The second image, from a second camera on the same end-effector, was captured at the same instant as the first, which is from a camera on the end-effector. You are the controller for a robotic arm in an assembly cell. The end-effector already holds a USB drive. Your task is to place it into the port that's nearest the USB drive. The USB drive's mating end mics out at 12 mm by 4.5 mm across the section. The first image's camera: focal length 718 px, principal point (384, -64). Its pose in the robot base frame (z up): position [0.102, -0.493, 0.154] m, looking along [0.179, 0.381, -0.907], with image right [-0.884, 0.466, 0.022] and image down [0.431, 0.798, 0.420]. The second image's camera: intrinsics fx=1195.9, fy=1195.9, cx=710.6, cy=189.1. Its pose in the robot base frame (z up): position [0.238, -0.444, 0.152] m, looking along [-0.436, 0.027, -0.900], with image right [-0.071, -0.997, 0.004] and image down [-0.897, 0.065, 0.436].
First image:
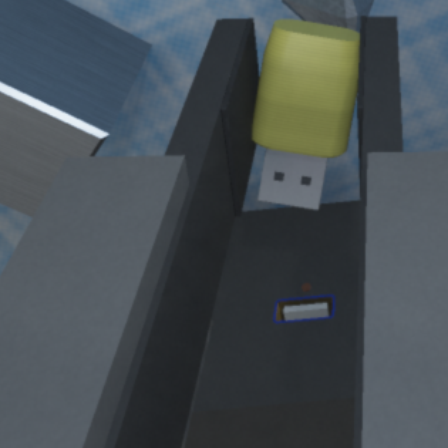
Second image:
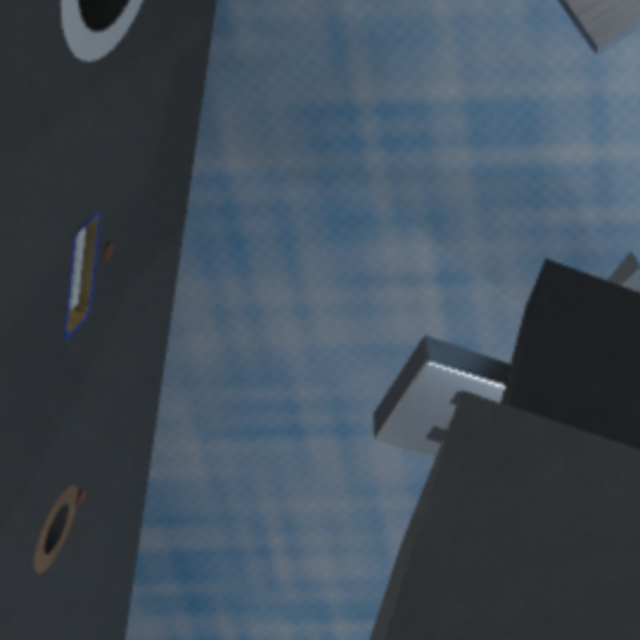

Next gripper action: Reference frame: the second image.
Swing the USB drive's back end 3 deg toward the top of the picture and 23 deg nearer to the camera, pivoting on its leading end. Move the USB drive 3 mm toward the top of the picture. Then slide it straight in.

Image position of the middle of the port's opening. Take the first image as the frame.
(304, 308)

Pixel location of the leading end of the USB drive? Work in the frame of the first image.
(289, 200)

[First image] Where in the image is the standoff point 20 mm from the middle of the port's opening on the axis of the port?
(289, 243)

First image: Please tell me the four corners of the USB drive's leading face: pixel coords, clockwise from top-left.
(260, 189), (320, 199), (318, 210), (257, 201)

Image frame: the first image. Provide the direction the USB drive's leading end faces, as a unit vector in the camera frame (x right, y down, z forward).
[-0.17, 0.98, 0.13]

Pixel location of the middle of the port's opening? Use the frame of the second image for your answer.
(82, 275)

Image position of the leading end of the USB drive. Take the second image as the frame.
(398, 388)

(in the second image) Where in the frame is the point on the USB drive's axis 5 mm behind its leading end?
(441, 401)

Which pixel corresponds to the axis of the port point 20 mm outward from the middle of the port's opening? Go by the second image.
(277, 324)

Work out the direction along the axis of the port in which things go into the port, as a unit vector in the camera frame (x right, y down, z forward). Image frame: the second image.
[-0.95, -0.27, -0.14]

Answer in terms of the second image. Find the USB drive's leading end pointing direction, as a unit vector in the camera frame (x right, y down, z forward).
[-0.79, -0.36, -0.50]

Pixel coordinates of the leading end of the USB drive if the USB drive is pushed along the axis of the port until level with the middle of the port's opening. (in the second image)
(70, 305)

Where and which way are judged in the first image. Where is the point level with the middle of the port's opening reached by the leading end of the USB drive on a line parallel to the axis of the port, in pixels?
(314, 317)

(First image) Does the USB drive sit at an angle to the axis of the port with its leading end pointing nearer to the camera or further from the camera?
nearer

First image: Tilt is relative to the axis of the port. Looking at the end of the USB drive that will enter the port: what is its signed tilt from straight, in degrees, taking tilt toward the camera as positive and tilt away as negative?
13°
